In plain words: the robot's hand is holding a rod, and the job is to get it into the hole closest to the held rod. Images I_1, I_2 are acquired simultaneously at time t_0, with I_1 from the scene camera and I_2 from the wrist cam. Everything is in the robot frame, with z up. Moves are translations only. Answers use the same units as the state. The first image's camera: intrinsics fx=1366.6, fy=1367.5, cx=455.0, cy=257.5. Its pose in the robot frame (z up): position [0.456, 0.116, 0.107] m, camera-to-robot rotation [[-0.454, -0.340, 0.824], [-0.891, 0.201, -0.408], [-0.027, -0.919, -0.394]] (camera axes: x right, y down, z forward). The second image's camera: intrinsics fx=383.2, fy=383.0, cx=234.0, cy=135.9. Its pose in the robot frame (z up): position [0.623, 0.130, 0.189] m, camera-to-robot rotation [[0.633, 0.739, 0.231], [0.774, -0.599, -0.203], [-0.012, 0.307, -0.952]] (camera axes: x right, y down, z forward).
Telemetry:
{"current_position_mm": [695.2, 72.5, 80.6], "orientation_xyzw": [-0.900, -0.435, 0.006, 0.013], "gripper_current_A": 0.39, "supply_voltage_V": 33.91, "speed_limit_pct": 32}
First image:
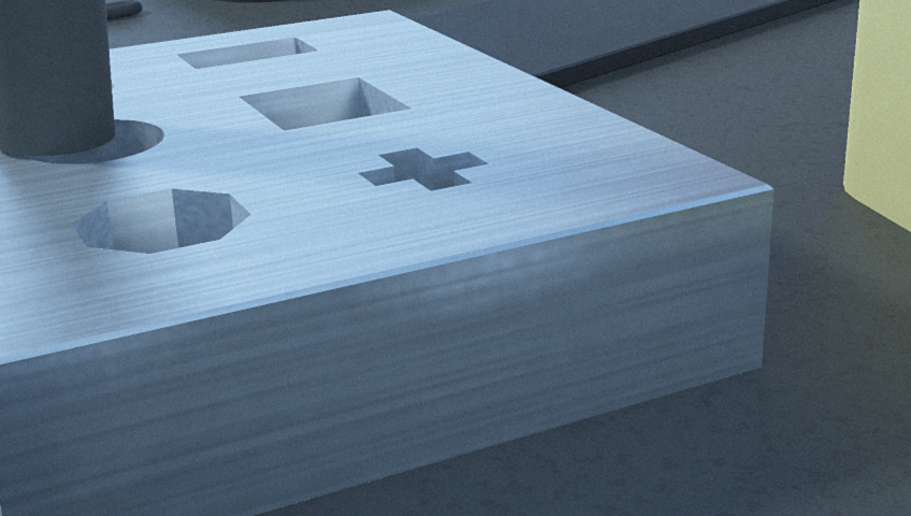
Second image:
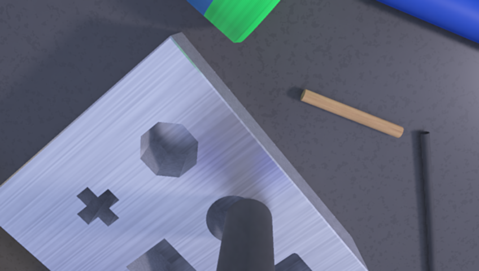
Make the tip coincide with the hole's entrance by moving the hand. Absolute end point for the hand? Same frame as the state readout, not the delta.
[691.0, 66.4, 79.8]
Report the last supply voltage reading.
33.91 V
